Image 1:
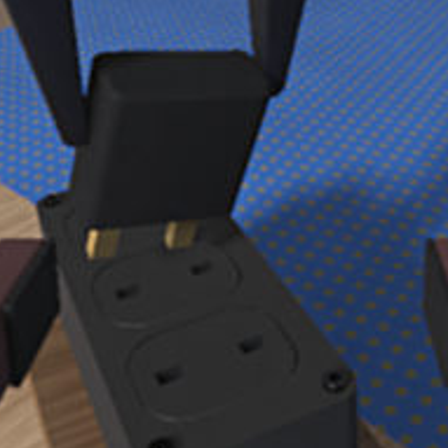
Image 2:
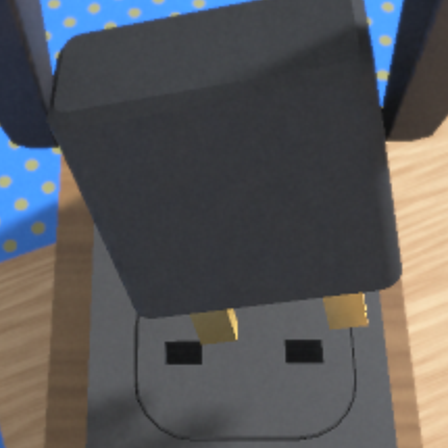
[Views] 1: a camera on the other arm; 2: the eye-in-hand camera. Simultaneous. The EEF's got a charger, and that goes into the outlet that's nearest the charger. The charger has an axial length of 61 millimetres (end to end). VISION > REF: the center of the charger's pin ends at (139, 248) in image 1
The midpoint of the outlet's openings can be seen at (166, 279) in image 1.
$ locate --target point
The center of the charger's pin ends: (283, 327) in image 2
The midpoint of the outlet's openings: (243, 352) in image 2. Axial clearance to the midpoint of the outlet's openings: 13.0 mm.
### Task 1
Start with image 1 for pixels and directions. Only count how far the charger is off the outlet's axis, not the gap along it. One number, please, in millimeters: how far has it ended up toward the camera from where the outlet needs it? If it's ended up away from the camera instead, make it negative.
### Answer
+1.3 mm

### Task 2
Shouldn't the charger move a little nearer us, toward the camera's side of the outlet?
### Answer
No

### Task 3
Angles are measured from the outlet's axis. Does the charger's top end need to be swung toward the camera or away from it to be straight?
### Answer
The top end needs to be swung away from the camera.

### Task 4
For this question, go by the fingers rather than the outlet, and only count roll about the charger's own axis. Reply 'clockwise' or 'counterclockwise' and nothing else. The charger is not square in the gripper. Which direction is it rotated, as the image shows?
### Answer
clockwise

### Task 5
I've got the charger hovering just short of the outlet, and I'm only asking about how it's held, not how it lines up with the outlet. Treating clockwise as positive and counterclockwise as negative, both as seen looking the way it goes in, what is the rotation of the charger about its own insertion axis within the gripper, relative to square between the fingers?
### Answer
2°

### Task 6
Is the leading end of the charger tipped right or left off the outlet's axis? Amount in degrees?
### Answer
16° left

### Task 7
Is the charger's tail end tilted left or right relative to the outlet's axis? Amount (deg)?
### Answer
16° right
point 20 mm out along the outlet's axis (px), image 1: (158, 220)
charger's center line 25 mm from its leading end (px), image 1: (157, 181)
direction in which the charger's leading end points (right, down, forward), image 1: [-0.28, 0.80, 0.54]
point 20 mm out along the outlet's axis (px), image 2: (248, 313)
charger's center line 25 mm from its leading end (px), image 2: (255, 232)
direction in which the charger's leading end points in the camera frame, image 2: [0.26, 0.68, 0.69]
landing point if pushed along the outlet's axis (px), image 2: (277, 351)
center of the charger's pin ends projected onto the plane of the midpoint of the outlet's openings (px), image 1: (145, 286)
